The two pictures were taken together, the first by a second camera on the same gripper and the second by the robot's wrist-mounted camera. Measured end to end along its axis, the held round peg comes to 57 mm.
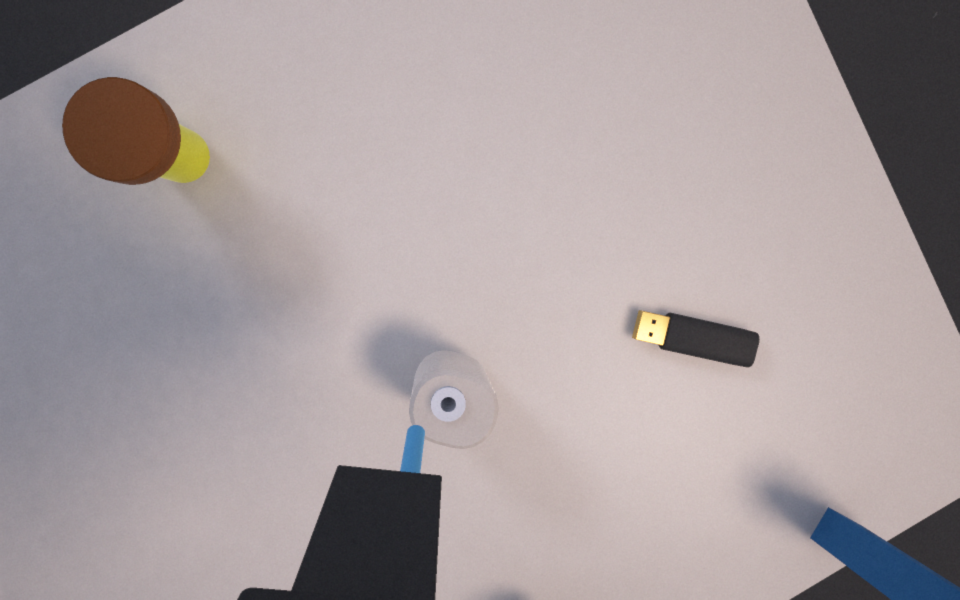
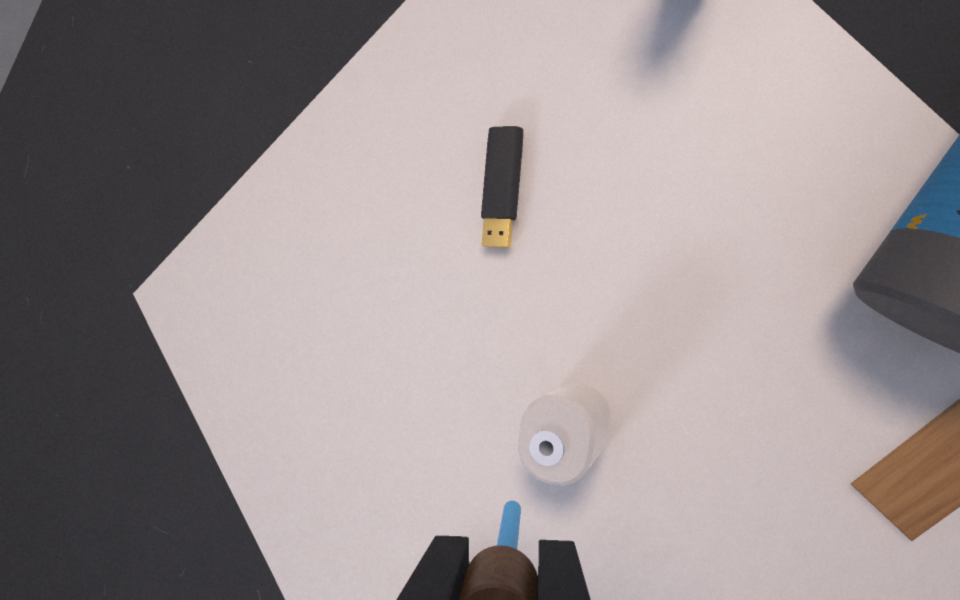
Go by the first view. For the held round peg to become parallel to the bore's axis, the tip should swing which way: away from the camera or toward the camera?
away

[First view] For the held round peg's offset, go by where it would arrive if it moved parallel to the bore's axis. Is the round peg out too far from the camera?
No

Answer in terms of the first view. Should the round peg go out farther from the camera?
Yes

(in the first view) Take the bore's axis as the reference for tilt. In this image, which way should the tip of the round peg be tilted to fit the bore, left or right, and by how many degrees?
Left, 2 degrees
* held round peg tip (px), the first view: (415, 432)
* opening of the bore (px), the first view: (448, 404)
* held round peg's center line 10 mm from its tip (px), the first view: (412, 455)
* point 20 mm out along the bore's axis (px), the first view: (449, 423)
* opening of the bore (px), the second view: (546, 448)
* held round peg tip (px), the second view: (512, 509)
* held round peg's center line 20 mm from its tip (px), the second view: (508, 538)
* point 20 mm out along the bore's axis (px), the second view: (529, 462)
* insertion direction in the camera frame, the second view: [0.37, 0.04, 0.93]
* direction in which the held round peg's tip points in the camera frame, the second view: [0.11, 0.03, 0.99]
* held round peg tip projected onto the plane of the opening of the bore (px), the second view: (544, 476)
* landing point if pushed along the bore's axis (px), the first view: (419, 399)
